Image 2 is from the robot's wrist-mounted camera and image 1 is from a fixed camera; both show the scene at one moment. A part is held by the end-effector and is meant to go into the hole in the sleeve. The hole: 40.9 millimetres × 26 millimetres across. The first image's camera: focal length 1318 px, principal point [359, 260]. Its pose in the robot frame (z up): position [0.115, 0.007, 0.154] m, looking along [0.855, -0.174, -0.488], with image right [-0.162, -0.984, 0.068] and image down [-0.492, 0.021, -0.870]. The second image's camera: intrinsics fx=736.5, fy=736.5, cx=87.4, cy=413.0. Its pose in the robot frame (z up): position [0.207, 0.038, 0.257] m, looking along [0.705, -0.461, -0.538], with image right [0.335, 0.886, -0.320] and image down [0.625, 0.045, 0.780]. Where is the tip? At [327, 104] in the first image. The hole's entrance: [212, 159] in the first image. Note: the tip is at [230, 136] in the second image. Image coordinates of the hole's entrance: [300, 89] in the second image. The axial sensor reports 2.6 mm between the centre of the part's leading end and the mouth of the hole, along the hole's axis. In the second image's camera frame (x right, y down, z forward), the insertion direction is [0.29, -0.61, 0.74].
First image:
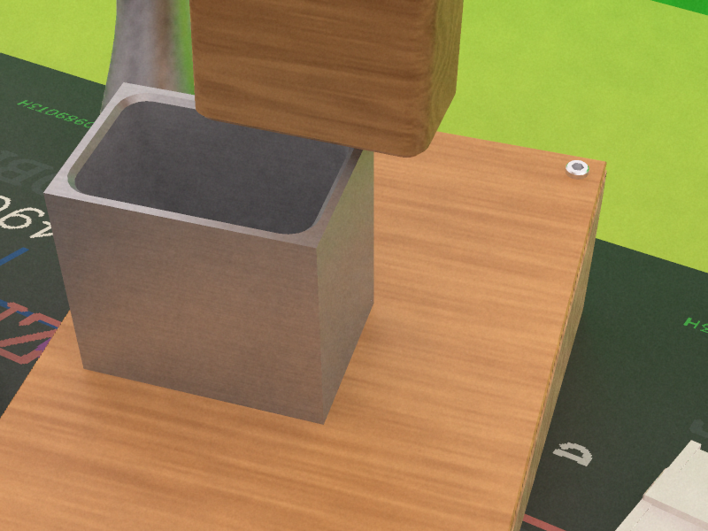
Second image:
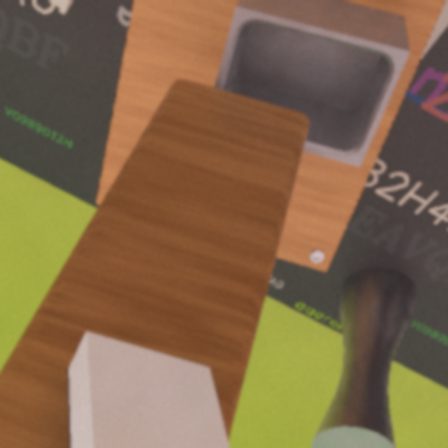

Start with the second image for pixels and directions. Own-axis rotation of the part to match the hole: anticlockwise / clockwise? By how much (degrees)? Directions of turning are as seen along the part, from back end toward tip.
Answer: anticlockwise, 1°
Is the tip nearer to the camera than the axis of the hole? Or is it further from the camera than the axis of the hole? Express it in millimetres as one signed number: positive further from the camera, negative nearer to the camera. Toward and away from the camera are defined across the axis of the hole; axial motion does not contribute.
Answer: 16.6
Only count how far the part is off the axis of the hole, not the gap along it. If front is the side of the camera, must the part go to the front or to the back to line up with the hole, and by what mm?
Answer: To the front, 16.6 mm.
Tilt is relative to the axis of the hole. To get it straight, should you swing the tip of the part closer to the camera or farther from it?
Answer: farther
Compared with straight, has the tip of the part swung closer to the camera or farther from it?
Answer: closer
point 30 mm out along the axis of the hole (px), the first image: [195, 2]
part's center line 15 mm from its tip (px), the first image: [328, 24]
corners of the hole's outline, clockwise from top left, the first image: [130, 92], [355, 133], [305, 234], [64, 185]
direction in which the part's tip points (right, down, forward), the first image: [-0.03, 0.79, 0.61]
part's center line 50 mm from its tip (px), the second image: [192, 226]
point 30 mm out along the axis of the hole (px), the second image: [291, 125]
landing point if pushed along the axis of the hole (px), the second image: [231, 133]
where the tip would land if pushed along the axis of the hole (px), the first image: [327, 116]
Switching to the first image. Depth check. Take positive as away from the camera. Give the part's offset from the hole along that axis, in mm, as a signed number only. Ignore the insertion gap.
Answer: +9.5
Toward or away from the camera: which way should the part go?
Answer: Toward the camera
